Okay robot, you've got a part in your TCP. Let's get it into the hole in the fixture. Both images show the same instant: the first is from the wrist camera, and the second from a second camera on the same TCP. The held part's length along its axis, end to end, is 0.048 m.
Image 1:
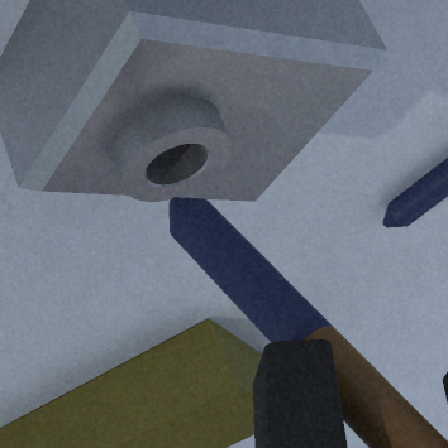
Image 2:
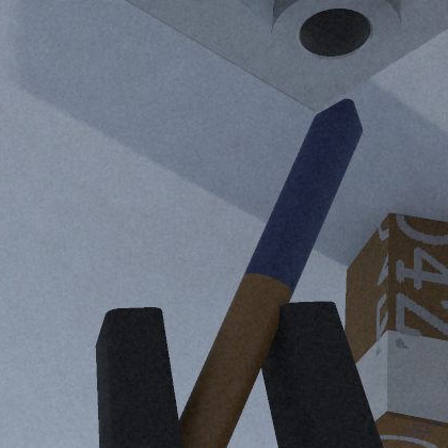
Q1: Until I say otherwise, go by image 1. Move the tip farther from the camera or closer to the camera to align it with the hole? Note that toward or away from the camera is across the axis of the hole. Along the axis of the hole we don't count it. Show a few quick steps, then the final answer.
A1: Image 1: tip at (173, 201), hole at (177, 166)
Image 2: tip at (348, 101), hole at (334, 34)
Let g be the gap along the axis, d the offset away from image 1's camera, and s the offset to the right in image 1
s ≈ -2.0 mm
In image 1 it looks 3.5 mm out along the axis: 0.85 g + 0.53 d = 3.5
In image 2 it looks 7.7 mm out along the axis: 0.71 g - 0.7 d - 0.02 s = 7.7
Solving: g = 6.7 mm, d = -4.1 mm
So: farther
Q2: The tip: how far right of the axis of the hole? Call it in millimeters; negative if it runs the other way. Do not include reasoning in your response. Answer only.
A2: -2.0
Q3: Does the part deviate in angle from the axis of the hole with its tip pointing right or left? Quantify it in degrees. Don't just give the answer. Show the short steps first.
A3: Tip at (173, 201)
30 mm back along its center line: (348, 382)
If it were straight, that would be at (271, 441)
The difference has a component of 92.2 px right
At about 10.39 px/mm, that's 92.2 / 10.39 = 8.9 mm
Its back end leans asin(8.9 / 30) = 17° that way, so its tip points left
So: 17° left
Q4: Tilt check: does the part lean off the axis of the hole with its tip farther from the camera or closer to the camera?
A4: farther
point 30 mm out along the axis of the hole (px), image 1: (270, 388)
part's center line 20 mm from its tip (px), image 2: (283, 248)
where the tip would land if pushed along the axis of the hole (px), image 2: (349, 58)
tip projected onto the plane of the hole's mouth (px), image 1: (154, 155)
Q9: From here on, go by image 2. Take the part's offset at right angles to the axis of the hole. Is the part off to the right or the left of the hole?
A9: It's off to the right.
